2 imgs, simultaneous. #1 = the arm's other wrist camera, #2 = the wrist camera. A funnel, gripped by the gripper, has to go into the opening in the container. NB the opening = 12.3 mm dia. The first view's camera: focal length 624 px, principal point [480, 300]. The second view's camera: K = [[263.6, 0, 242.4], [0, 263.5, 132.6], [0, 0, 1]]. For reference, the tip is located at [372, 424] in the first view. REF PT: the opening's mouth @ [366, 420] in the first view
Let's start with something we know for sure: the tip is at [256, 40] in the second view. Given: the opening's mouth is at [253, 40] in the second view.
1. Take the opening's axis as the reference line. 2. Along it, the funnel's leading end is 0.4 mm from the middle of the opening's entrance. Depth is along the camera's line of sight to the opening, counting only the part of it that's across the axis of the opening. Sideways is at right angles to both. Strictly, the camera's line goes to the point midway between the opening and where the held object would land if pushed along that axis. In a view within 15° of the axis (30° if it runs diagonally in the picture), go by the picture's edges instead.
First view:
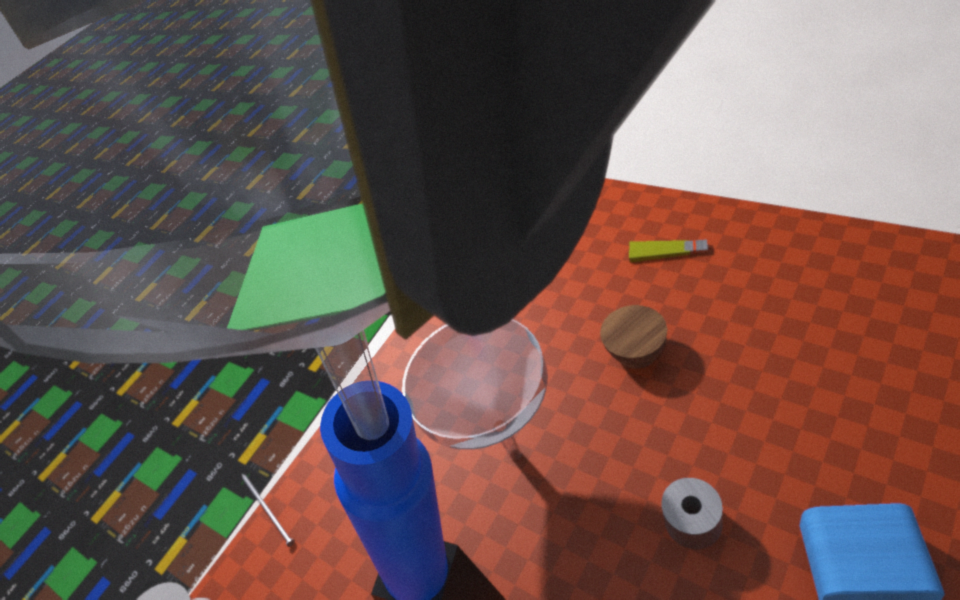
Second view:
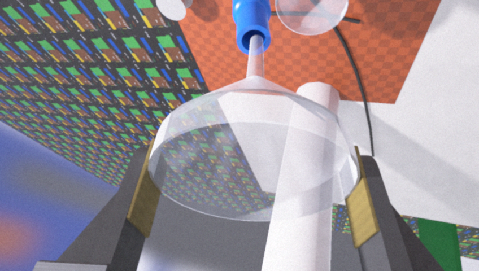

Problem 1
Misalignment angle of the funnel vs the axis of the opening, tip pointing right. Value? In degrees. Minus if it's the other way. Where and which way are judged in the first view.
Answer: +2
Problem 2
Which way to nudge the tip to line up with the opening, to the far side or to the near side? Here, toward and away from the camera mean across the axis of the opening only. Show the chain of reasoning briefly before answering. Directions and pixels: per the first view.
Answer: The first view: tip at [372, 424], opening at [366, 420]
The second view: tip at [256, 40], opening at [253, 40]
Let g be the gap along the axis, d the offset away from the first view's camera, and s the offset to the right in the first view
s ≈ 0.8 mm
In the first view it looks -1.0 mm out along the axis: 0.46 g + 0.89 d - 0.01 s = -1.0
In the second view it looks 0.2 mm out along the axis: 0.54 g - 0.43 d - 0.72 s = 0.2
Solving: g = 0.4 mm, d = -1.3 mm
Answer: far side
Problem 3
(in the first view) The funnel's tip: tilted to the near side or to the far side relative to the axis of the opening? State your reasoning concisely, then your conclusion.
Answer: If it were straight, the funnel would be seen about 27° from end-on
It's seen about 30° from end-on
Its rear end leans 30 - 27 = 3° to the far side, so its tip points to the near side
Answer: near side
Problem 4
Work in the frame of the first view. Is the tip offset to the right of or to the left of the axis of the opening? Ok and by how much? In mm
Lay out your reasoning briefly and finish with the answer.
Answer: Tip at [372, 424], opening at [366, 420]
Gap along the axis ≈ 0.4 mm
Pushed straight in, it lands at [372, 425]
Its miss has a component of 4.5 px right
Scale that way ≈ 5.5 px/mm
Offset = 4.5 / 5.5 = 0.8 mm
Answer: right, 0.8 mm
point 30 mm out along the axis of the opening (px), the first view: [337, 332]
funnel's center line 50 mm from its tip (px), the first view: [299, 232]
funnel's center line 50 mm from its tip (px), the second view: [254, 116]
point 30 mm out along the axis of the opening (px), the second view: [256, 81]
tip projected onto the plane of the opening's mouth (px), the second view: [256, 40]
